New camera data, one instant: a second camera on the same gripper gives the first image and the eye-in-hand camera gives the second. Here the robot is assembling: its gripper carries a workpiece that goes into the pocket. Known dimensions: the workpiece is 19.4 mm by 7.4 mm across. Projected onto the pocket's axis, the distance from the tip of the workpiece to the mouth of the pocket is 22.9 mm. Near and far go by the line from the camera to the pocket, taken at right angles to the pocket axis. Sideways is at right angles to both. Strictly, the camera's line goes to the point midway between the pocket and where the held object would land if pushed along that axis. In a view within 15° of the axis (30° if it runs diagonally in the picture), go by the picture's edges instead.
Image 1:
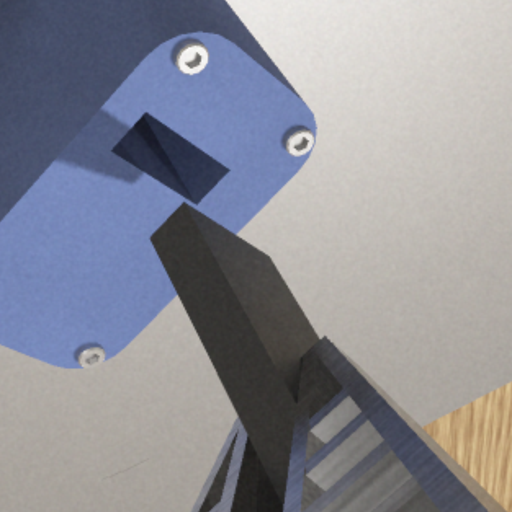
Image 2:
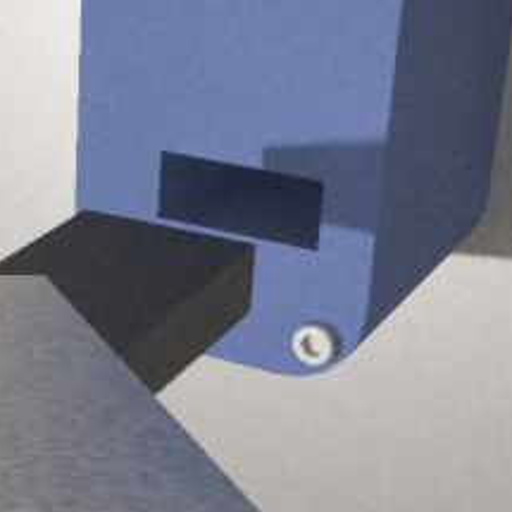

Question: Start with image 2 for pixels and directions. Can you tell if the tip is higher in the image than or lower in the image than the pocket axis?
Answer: higher

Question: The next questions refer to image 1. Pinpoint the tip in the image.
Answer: [211, 246]

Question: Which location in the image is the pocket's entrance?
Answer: [172, 160]

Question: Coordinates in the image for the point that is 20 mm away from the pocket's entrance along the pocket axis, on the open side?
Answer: [217, 236]

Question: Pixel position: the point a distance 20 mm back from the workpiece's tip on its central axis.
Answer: [261, 336]

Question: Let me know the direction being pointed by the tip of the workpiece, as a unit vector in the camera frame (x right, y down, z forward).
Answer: [-0.38, -0.68, 0.62]

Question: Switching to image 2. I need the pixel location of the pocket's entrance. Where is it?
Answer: [237, 199]

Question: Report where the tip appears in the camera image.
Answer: [166, 258]

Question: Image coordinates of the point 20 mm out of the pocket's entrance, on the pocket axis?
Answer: [159, 253]

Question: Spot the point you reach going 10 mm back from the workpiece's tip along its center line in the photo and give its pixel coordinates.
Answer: [123, 290]

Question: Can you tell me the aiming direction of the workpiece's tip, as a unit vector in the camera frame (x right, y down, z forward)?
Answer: [0.53, -0.35, 0.78]

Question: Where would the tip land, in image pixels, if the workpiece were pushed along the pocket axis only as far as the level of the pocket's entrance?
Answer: [256, 196]

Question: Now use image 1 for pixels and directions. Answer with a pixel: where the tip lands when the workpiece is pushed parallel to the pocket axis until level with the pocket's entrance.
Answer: [159, 158]

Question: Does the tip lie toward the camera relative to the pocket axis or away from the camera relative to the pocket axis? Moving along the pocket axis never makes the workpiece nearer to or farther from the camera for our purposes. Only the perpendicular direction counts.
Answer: toward
